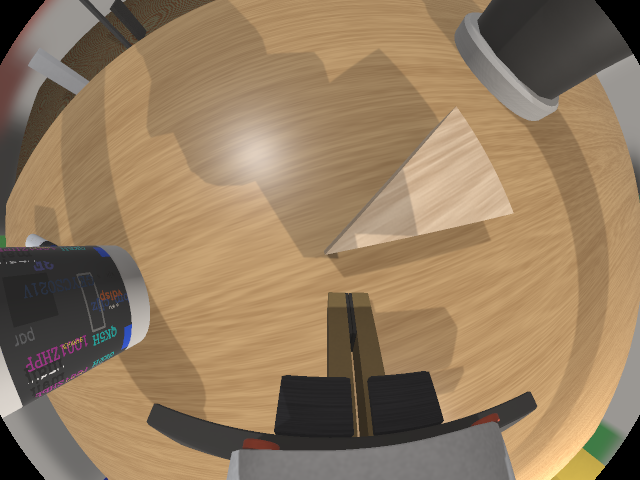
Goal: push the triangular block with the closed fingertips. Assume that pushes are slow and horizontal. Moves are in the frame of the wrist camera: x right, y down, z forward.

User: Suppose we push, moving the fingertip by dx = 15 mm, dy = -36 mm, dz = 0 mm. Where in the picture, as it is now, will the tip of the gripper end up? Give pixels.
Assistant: [389, 202]

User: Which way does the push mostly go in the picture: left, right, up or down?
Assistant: up

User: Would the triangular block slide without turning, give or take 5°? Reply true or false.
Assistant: false
